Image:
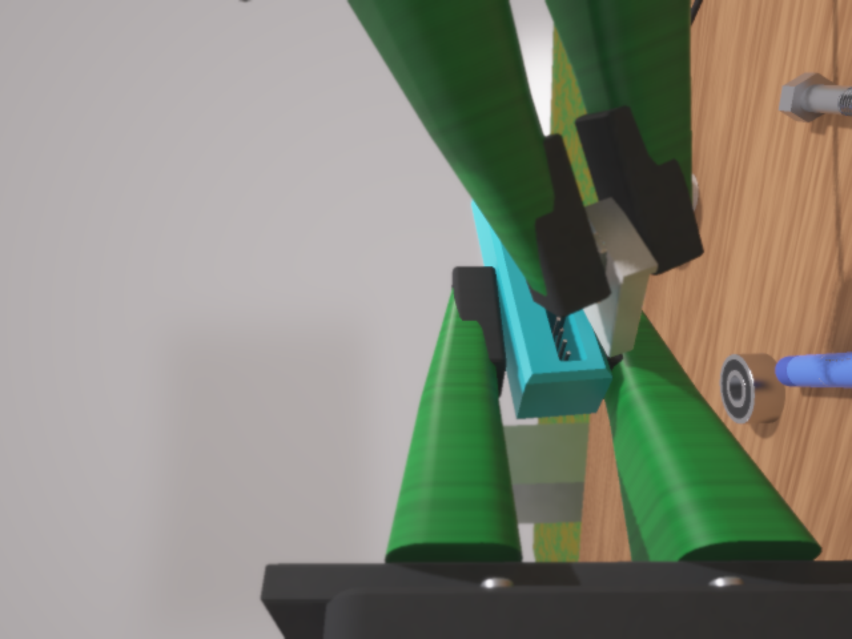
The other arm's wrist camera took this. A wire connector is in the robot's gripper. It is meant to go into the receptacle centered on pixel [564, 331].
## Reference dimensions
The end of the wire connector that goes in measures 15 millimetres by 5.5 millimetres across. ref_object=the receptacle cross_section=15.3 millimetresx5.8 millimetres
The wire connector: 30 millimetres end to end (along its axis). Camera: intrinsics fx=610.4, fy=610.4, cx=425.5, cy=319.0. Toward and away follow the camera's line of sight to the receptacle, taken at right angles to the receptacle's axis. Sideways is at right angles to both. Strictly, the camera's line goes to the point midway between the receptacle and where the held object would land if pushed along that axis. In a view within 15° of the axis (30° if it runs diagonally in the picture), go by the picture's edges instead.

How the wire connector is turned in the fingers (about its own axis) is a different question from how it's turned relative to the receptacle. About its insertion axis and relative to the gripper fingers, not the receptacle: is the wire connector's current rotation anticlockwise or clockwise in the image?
clockwise
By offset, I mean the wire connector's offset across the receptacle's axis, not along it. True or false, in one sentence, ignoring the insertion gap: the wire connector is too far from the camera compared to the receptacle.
True, it is too far from the camera.
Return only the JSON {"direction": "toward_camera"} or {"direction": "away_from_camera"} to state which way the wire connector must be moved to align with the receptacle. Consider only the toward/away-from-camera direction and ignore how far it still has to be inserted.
{"direction": "toward_camera"}
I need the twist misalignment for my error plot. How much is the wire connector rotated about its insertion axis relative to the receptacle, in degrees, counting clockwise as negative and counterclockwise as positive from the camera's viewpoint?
10°
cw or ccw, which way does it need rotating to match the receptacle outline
cw
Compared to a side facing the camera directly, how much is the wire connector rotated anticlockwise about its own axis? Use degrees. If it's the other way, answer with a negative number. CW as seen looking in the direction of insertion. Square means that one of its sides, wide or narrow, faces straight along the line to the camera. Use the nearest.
31
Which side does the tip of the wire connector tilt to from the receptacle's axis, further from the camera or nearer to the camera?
further
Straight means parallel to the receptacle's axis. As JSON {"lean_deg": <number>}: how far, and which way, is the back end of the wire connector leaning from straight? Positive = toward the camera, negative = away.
{"lean_deg": 10}
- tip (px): (605, 325)
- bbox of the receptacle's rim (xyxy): [543, 302, 587, 362]
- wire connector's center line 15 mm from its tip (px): (611, 284)
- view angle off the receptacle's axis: 39°
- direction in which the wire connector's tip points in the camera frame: [0.17, 0.53, 0.83]
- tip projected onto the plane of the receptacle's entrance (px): (604, 327)
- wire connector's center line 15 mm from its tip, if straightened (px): (624, 277)
